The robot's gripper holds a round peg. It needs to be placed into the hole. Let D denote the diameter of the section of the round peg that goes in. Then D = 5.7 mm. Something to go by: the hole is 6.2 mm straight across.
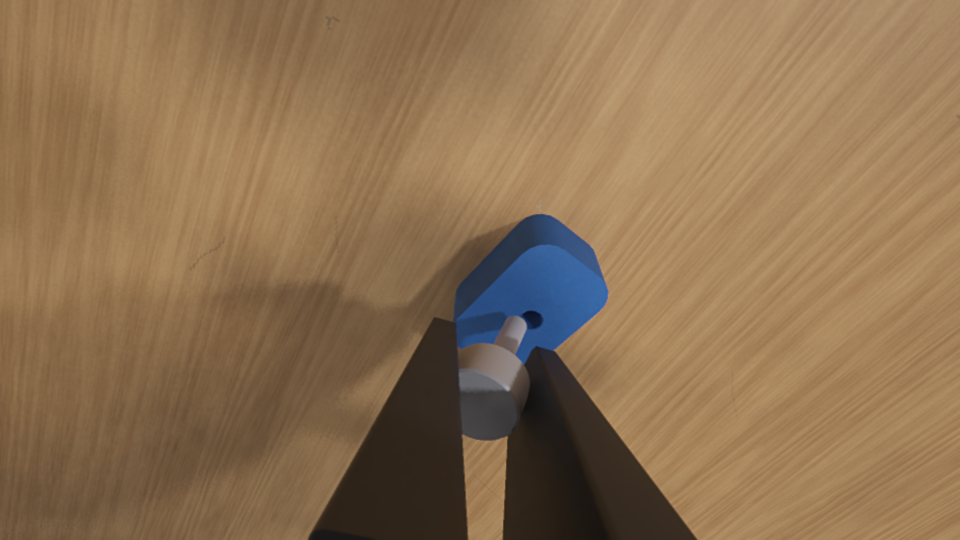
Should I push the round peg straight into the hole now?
Not yet. Swing the round peg's tail end 16 deg right and 9 deg farther from the camera, pivoting on its tip. Shift the round peg 4.0 mm right and 2.3 mm farther from the camera. Then slide it straight in.
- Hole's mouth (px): (530, 320)
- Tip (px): (515, 325)
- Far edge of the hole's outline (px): (531, 329)
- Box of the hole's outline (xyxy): [519, 311, 542, 329]
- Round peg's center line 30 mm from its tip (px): (479, 399)
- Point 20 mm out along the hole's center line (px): (536, 373)
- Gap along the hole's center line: 4.4 mm
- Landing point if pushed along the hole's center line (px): (514, 315)
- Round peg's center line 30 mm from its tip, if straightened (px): (521, 417)
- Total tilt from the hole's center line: 18 deg
